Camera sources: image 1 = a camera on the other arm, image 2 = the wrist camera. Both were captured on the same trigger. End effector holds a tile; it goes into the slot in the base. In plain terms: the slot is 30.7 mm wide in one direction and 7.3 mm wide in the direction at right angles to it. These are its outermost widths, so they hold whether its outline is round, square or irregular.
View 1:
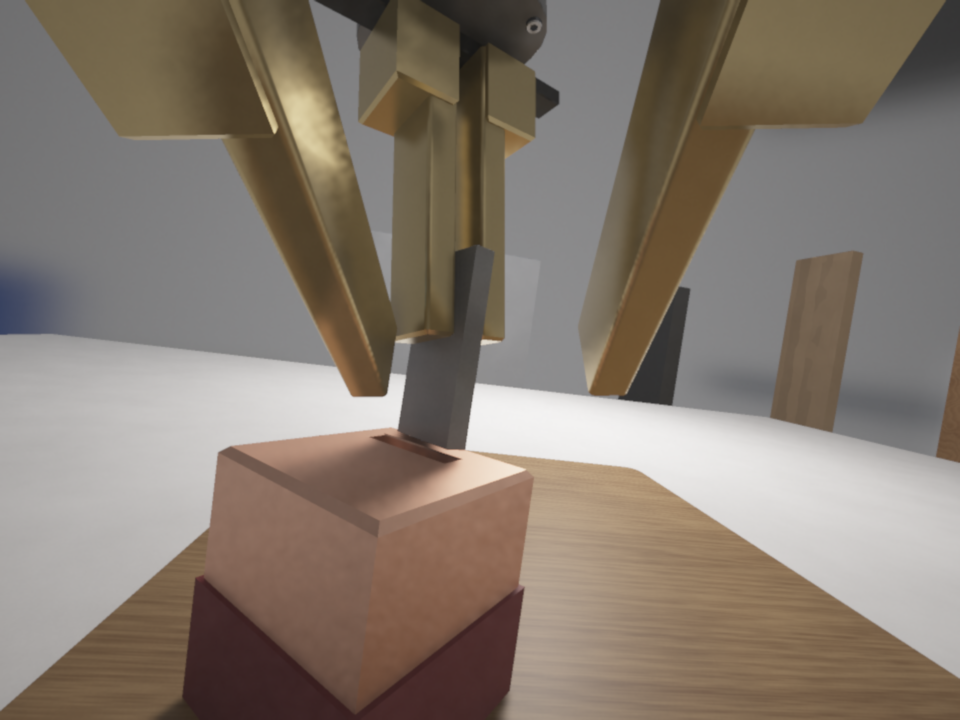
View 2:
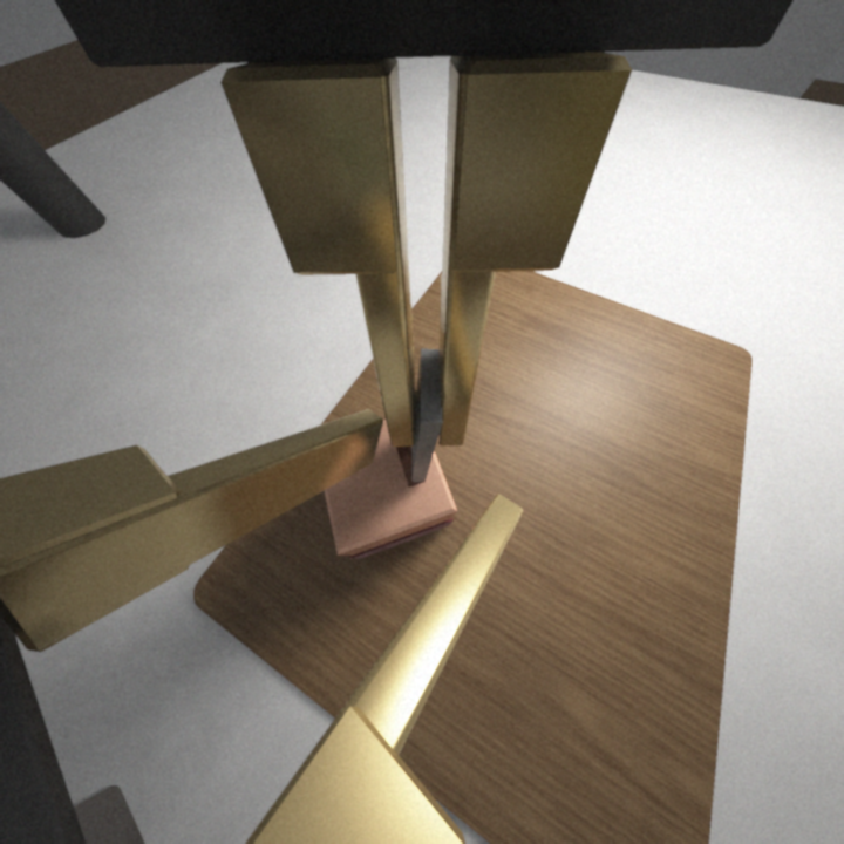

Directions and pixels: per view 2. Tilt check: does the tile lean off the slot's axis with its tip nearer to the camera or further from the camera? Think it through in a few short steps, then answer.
If it were straight, the tile would be seen about 19° from end-on
It's seen about 24° from end-on
Its tail end leans 24 - 19 = 5° further from the camera, so its tip points nearer to the camera
=> nearer
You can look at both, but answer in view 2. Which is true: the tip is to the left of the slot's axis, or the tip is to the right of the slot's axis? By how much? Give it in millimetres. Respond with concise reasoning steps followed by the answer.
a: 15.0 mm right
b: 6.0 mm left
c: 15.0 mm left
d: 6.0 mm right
Tip at (418, 452), slot at (406, 455)
Gap along the axis ≈ 1.5 mm
Pushed straight in, it lands at (418, 453)
Its miss has a component of 12.0 px to the right
Scale that way ≈ 2.0 px/mm
Offset = 12.0 / 2.0 = 6.0 mm
=> d
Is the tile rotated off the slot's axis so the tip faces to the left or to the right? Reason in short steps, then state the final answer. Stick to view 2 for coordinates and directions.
Tip at (418, 452)
50 mm back along its center line: (428, 394)
If it were straight, that would be at (418, 404)
The difference has a component of 11.3 px to the right
At about 2.9 px/mm, that's 11.3 / 2.9 = 3.9 mm
Its tail end leans asin(3.9 / 50) = 4° that way, so its tip points to the left
=> left
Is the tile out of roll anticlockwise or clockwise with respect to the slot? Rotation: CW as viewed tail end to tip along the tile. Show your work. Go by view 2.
Across its tip, its midline runs from (412, 452) to (425, 452)
Matched to the slot, that would run from (412, 454) to (424, 450)
So it's rolled about 19° clockwise
=> clockwise
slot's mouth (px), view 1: (411, 446)
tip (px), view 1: (428, 440)
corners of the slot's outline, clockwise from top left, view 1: (366, 435), (384, 433), (461, 459), (444, 463)
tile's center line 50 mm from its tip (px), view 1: (453, 277)
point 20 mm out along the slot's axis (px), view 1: (420, 378)
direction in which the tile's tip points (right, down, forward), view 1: [-0.15, 0.99, -0.06]
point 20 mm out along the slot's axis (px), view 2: (404, 440)
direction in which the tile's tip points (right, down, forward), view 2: [-0.08, 0.49, 0.87]
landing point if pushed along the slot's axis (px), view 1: (427, 445)
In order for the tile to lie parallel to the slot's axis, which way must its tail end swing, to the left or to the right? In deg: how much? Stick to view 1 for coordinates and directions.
left, 1°
